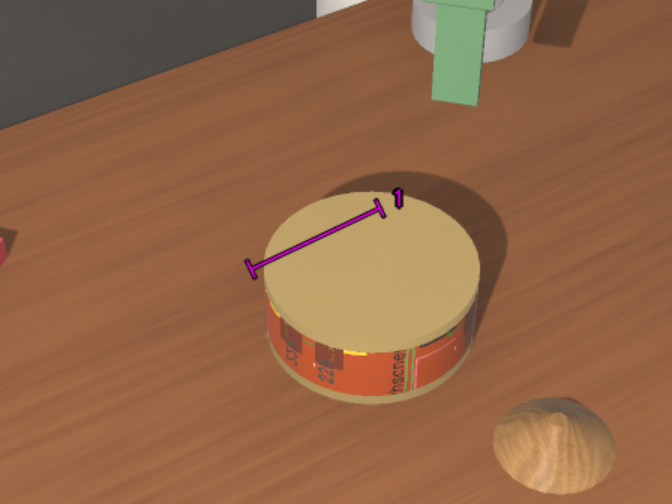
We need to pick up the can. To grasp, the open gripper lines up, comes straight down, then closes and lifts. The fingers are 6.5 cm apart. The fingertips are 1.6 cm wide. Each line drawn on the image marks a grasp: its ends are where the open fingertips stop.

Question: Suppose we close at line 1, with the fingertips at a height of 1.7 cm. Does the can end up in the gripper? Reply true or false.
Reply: false
